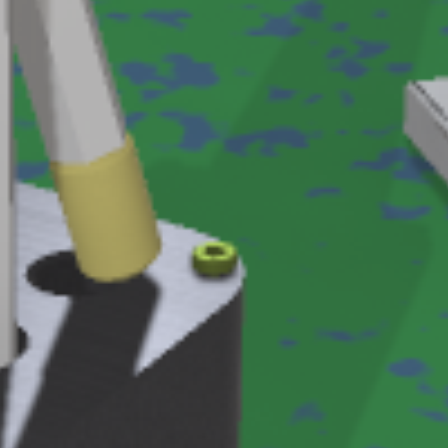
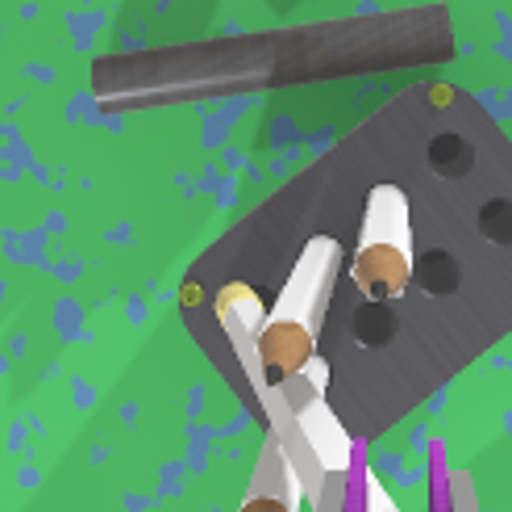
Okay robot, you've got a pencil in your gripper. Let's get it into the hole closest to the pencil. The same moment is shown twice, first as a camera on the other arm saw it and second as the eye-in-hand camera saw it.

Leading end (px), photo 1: (123, 262)
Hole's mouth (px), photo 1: (77, 272)
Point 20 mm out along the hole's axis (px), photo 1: (76, 95)
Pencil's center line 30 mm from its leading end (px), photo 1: (48, 8)
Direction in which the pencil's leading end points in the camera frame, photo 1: [0.17, 0.90, 0.41]
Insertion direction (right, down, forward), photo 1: [-0.06, 0.94, 0.32]
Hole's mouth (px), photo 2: (257, 310)
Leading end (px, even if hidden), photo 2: (235, 303)
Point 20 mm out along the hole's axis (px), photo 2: (245, 330)
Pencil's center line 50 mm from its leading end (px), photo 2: (271, 364)
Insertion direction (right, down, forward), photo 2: [0.03, 0.06, 1.00]
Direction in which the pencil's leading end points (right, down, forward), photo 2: [-0.22, 0.03, 0.97]
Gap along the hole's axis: 1.0 mm
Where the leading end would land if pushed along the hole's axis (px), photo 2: (236, 302)
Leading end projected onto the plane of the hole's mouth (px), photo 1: (123, 271)
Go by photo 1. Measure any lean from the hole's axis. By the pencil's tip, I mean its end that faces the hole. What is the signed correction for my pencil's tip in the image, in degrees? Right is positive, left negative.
-14°
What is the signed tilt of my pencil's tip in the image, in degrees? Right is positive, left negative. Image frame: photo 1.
14°
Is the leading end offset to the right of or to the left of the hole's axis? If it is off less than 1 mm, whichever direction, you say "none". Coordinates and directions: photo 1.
Right
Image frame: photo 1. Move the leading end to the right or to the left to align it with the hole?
Left
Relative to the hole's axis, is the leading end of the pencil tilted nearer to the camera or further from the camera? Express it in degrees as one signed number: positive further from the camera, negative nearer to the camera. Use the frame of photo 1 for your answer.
3
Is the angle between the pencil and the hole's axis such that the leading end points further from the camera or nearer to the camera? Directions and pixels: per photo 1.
Further
